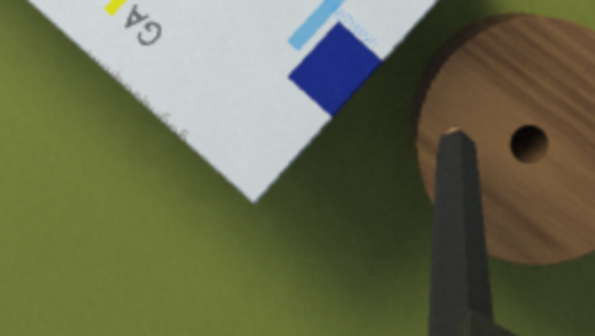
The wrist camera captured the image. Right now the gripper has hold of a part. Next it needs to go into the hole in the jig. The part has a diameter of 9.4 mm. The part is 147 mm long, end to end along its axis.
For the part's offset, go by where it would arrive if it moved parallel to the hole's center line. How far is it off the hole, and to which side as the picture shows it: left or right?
19.1 mm to the left

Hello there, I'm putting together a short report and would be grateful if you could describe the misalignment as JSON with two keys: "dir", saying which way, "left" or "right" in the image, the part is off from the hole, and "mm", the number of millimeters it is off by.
{"dir": "left", "mm": 19.1}

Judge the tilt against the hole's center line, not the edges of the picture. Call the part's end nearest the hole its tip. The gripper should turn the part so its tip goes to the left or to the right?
So the tip goes to the left.

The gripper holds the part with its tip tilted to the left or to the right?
The tip is tilted to the right.

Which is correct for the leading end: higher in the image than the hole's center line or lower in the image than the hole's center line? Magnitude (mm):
Higher, 5.2 mm

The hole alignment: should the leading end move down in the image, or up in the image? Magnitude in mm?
Down, 5.2 mm

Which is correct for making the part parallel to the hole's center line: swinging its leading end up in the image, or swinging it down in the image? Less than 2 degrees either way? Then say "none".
Down

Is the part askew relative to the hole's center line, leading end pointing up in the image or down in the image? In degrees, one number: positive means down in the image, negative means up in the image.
-6.2

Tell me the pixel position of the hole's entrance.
(529, 144)

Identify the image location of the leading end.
(455, 127)

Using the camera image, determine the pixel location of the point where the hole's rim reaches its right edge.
(548, 143)

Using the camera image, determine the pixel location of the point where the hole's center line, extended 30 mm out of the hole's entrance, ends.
(549, 165)

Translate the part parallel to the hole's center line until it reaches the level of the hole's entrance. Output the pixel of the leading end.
(453, 124)

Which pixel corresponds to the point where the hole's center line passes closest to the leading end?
(532, 147)

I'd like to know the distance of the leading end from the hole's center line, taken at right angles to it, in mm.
19.8 mm
